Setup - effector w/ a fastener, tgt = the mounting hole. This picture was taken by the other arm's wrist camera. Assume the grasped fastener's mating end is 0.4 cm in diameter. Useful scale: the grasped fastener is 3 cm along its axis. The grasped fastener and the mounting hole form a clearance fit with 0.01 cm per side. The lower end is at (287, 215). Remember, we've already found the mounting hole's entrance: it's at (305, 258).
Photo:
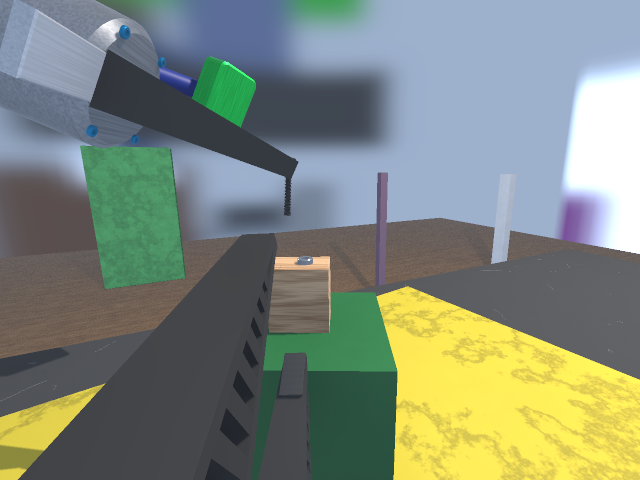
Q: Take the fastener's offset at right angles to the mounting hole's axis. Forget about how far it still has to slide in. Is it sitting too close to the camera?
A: Yes
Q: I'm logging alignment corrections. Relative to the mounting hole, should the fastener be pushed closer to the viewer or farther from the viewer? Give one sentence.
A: It should be pushed farther from the viewer.
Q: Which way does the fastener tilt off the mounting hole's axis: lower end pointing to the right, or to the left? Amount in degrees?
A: Left, 3.9°
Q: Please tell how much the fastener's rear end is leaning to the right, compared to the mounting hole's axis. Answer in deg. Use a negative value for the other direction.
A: 3.9
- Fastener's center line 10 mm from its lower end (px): (287, 196)
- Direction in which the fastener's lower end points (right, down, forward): [-0.06, 0.98, 0.18]
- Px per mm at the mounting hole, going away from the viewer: 0.5
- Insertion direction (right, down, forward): [0.01, 0.98, 0.20]
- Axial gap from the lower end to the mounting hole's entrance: 2.6 cm
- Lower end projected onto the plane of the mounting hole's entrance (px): (289, 261)
